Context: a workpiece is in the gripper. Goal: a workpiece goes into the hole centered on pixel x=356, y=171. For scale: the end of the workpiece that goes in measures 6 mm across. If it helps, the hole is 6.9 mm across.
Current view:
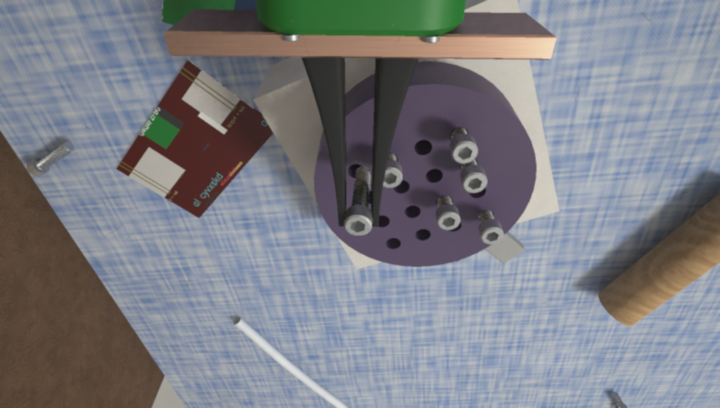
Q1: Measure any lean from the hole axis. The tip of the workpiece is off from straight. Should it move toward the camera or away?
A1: away
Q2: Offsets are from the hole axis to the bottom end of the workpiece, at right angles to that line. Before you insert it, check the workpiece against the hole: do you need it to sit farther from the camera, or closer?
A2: Farther
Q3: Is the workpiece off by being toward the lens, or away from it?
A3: Toward the lens, 4.1 mm.
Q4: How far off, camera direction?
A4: 4.1 mm too close to the camera.
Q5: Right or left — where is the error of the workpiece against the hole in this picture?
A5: Right
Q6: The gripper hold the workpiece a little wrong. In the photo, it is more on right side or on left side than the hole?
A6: Right side
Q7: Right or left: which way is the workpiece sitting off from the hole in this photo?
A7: right
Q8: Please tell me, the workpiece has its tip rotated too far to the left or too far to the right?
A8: Too far to the right.
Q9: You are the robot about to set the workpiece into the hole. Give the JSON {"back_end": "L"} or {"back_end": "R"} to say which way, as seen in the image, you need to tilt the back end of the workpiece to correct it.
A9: {"back_end": "R"}
